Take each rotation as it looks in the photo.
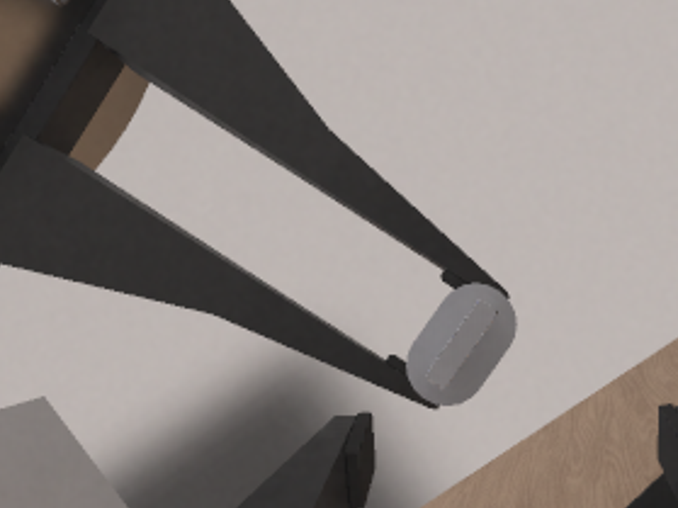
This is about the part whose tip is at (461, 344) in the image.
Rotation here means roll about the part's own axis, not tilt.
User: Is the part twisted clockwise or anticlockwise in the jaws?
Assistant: Clockwise
